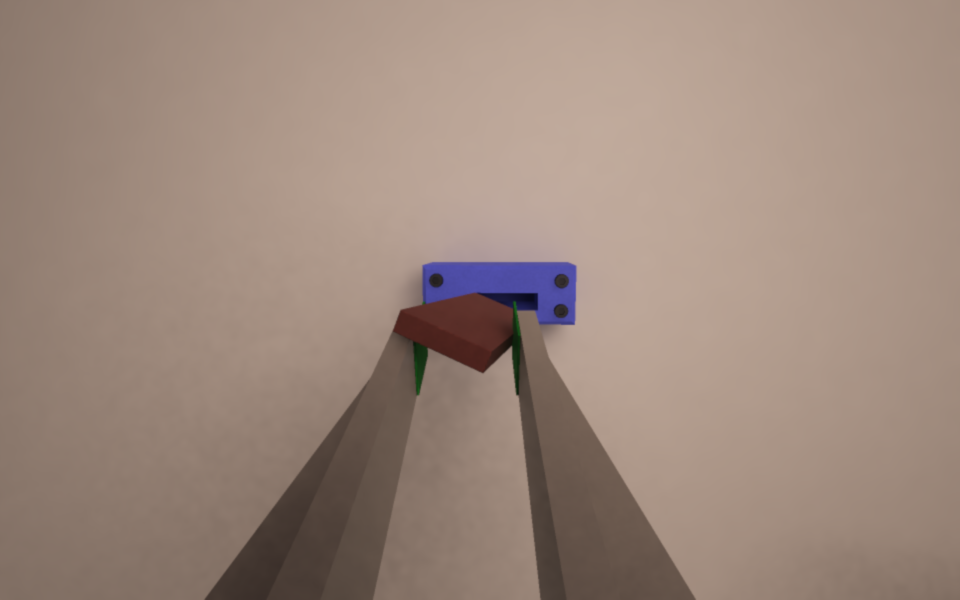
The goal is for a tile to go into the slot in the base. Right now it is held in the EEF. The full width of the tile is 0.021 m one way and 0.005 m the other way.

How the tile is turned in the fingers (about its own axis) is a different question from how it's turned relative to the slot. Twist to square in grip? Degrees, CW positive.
-22°
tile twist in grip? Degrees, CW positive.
+22°
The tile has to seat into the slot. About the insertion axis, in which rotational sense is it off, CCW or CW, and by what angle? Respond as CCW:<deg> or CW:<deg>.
CW:22
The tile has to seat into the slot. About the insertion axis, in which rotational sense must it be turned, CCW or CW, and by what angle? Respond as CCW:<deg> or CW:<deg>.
CCW:22
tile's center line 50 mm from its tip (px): (457, 332)
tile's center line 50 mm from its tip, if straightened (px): (496, 345)
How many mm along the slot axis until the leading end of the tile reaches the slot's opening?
Hard to tell from nearly end-on: probably 12 to 30 mm. A side view would help.
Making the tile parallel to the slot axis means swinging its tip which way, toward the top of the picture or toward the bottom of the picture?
up
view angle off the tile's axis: 13 degrees
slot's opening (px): (507, 301)
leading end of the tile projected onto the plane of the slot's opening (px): (501, 304)
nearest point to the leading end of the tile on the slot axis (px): (506, 308)
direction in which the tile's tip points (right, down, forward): [0.23, -0.08, 0.97]
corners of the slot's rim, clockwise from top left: (476, 292), (538, 293), (537, 310), (476, 309)
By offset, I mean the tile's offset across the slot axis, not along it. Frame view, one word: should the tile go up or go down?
up
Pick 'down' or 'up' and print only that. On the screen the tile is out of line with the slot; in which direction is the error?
down
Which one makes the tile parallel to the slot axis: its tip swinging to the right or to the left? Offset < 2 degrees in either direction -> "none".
left
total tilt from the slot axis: 11 degrees
